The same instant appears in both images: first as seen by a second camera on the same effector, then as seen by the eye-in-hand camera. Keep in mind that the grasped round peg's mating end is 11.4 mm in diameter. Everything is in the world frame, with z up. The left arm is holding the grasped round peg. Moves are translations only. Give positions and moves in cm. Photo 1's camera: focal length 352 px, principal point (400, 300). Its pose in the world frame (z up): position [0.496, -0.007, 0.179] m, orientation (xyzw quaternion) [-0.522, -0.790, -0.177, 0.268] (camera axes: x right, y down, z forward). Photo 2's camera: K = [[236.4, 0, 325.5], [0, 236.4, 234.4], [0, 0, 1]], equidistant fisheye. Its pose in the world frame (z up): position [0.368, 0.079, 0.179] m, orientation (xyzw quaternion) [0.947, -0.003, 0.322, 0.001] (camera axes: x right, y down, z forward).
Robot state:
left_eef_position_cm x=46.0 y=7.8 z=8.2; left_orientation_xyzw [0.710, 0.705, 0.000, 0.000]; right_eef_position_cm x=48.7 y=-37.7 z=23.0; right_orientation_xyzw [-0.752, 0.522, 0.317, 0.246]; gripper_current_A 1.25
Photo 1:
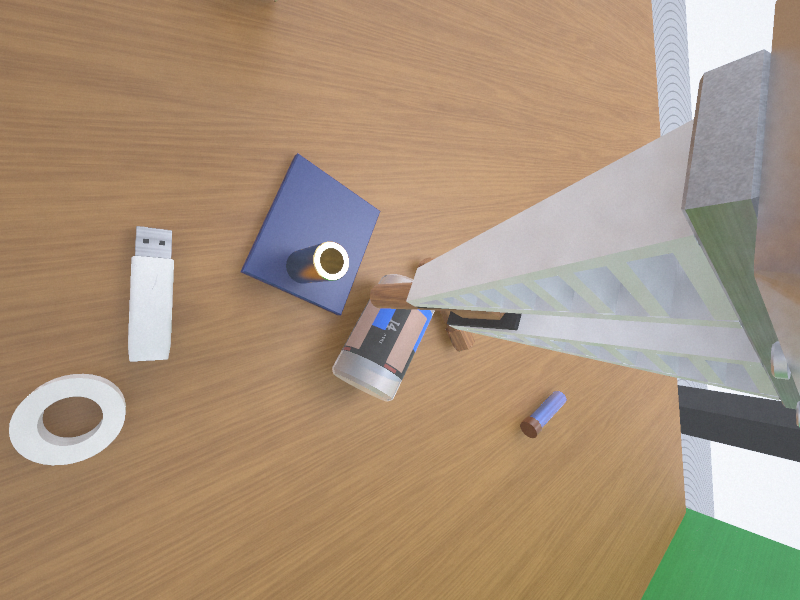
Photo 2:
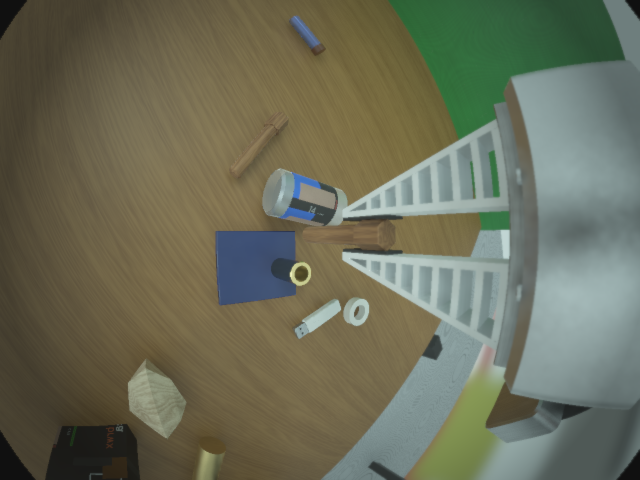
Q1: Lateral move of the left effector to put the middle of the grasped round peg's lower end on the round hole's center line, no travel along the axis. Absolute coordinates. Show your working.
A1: Now at x=46.0 y=7.8 z=8.2
Move by x=-0.5 y=-2.7 z=0.0
x: 46.0 - 0.5 = 45.5
y: 7.8 - 2.7 = 5.1
z: 8.2 + 0.0 = 8.2
Answer: x=45.5 y=5.1 z=8.2

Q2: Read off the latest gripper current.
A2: 1.25 A
